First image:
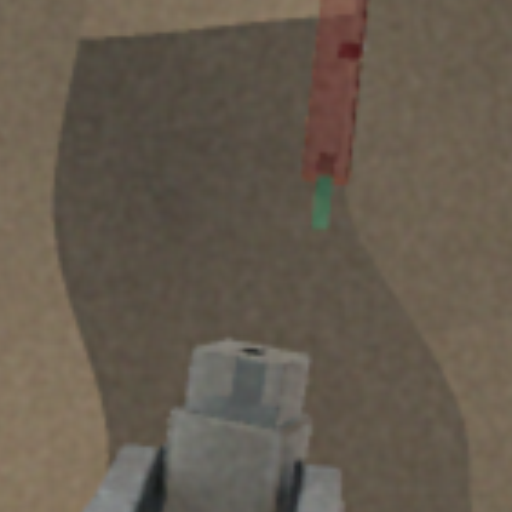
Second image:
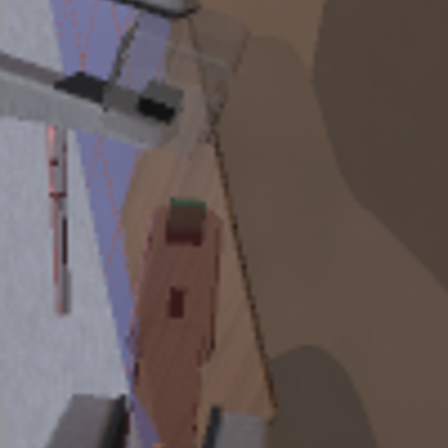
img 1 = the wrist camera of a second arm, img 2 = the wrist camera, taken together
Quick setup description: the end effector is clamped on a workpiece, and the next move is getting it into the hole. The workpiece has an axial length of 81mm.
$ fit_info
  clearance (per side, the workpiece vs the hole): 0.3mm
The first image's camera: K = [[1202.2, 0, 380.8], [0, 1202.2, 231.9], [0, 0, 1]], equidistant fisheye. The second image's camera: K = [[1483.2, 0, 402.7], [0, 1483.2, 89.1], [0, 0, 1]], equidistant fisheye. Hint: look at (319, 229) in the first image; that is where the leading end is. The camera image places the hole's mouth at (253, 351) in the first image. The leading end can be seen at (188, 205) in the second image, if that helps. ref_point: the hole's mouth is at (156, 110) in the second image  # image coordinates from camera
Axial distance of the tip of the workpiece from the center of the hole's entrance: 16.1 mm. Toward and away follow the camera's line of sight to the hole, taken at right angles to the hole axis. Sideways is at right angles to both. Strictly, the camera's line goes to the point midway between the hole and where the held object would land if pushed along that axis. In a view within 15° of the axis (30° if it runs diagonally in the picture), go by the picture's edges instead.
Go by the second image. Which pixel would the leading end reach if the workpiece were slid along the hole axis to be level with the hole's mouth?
(207, 154)
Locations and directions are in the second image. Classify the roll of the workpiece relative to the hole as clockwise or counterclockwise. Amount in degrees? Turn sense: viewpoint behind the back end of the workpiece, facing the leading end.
Can't tell exactly from this view: somewhere between 7° counterclockwise and 38° counterclockwise. A closer look or another angle would help.
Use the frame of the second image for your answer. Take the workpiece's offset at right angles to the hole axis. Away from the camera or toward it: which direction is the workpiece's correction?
Toward the camera.
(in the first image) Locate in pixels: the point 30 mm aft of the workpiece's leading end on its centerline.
(343, 7)
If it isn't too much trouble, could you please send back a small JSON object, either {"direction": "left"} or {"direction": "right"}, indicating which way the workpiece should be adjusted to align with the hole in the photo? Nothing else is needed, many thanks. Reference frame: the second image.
{"direction": "left"}
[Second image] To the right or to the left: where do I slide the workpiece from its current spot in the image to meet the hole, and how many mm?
To the left, 9.3 mm
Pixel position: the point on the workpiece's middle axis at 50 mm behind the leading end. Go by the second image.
(163, 408)
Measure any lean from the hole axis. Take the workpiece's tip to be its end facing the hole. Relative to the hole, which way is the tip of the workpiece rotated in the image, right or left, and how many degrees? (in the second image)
Left, 6 degrees
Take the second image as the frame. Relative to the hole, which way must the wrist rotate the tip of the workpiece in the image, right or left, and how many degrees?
Right, 6 degrees
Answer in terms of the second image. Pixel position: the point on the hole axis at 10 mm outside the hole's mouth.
(141, 139)
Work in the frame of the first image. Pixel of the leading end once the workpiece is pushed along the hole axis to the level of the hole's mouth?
(299, 351)
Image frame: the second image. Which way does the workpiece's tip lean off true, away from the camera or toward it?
Away
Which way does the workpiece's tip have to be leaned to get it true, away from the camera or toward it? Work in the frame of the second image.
Toward
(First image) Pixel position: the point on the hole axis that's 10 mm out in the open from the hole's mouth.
(266, 271)
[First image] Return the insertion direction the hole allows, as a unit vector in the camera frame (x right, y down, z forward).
[-0.16, 0.99, 0.01]
